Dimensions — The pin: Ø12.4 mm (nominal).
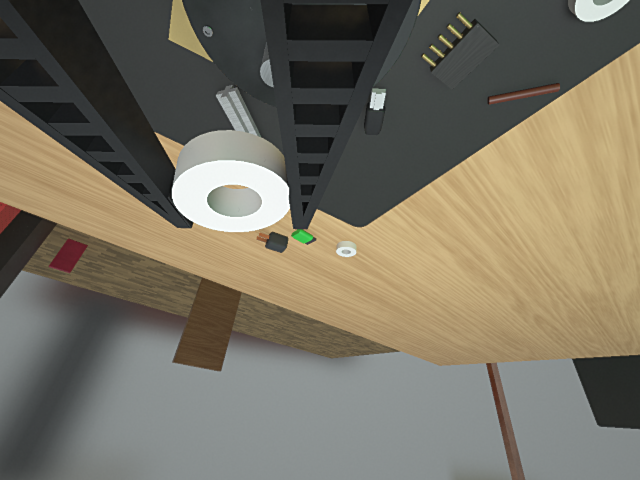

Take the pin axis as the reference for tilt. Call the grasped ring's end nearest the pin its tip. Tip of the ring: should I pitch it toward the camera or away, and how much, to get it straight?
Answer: Toward, 3°

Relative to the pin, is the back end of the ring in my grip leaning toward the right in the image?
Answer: Yes

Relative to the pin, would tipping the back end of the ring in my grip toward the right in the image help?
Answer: No

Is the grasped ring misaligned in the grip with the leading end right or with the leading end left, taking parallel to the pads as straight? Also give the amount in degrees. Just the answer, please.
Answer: 8 deg left

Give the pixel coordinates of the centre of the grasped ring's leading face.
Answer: (235, 173)

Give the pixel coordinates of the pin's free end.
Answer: (274, 74)

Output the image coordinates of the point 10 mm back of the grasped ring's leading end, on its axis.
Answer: (235, 197)

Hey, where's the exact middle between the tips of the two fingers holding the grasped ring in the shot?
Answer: (244, 217)

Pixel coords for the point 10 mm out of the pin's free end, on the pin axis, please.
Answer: (272, 87)

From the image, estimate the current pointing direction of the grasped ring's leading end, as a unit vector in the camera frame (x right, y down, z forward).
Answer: [-0.14, -0.84, 0.53]

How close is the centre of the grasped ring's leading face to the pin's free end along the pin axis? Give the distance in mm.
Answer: 59.1 mm

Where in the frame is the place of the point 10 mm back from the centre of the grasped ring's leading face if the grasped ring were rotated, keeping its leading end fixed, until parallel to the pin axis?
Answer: (230, 198)

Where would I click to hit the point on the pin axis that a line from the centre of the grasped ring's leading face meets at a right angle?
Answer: (257, 176)

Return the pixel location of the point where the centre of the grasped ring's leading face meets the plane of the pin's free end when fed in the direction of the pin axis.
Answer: (258, 70)

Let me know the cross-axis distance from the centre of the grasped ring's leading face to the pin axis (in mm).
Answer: 6.7
